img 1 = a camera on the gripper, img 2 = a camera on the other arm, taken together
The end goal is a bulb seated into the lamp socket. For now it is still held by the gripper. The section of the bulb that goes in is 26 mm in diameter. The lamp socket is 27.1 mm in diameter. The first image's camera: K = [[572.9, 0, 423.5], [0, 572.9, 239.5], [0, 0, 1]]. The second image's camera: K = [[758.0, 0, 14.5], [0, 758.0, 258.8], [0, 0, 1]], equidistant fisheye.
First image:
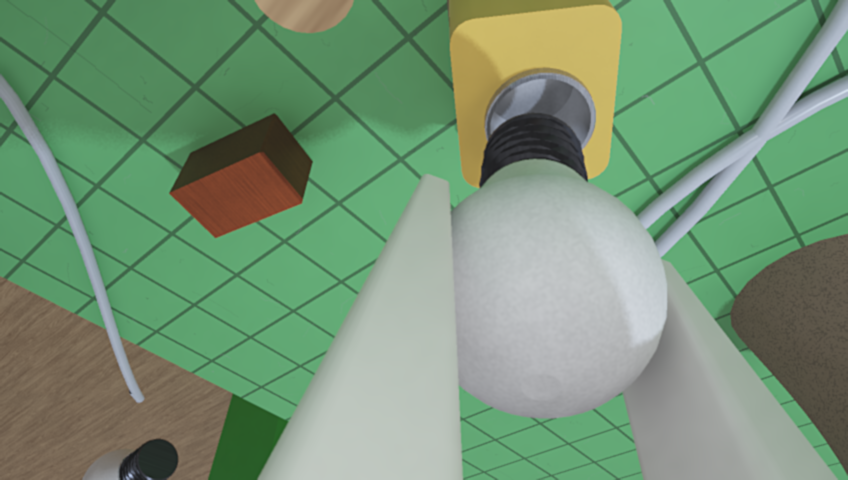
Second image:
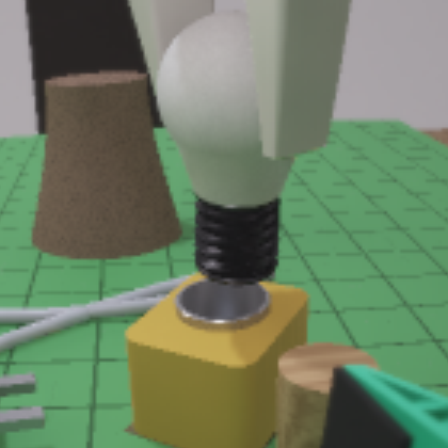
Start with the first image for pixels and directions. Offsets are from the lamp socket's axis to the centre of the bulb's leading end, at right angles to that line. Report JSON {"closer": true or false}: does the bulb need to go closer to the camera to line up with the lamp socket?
{"closer": true}
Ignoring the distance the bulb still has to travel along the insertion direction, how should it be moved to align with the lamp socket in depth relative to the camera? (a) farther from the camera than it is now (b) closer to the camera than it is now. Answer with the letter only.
b
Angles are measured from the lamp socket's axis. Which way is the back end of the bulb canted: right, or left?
It's canted left.
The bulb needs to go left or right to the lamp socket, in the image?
Right
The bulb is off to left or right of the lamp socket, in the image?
Left
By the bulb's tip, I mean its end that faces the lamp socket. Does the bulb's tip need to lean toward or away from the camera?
It needs to lean toward the camera.
